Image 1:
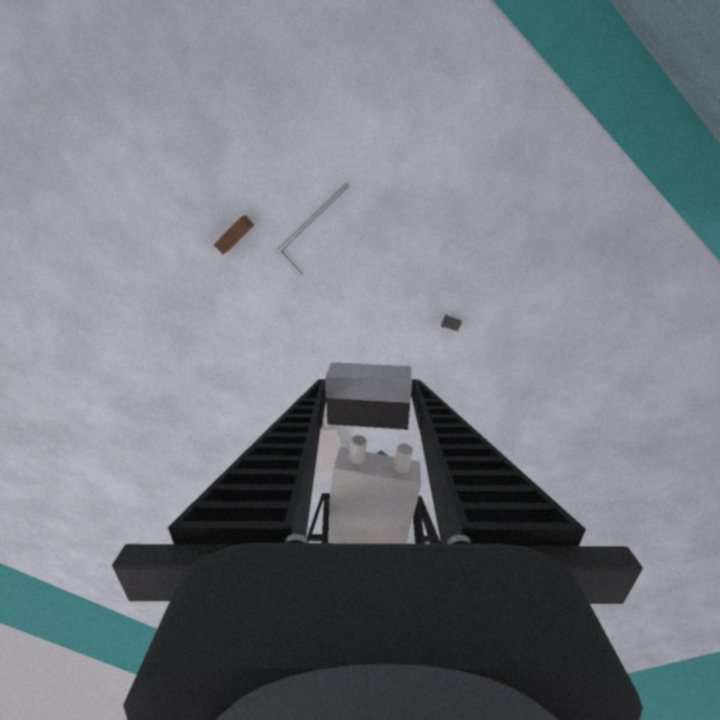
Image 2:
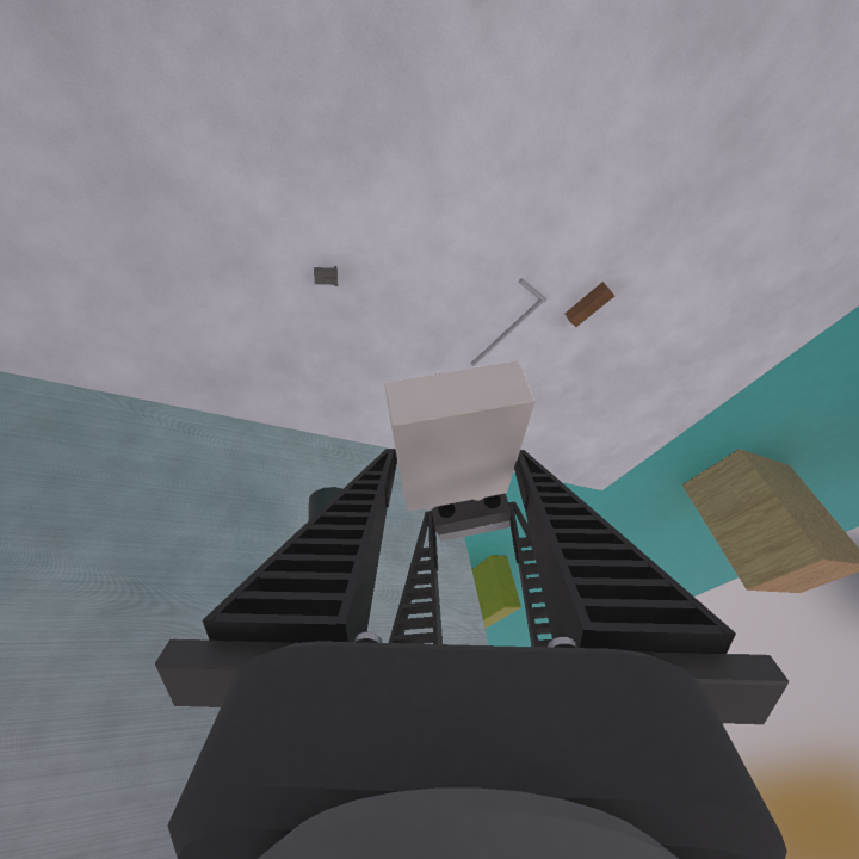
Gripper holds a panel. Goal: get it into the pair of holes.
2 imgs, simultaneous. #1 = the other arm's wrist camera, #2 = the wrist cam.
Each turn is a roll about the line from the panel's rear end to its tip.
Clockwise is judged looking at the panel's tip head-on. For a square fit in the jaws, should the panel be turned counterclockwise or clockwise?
counterclockwise
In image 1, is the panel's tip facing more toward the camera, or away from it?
toward
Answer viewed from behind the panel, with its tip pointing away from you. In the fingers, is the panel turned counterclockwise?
yes
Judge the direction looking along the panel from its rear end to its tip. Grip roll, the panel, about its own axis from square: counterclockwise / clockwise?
counterclockwise
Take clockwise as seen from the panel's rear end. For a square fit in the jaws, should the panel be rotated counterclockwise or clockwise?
clockwise
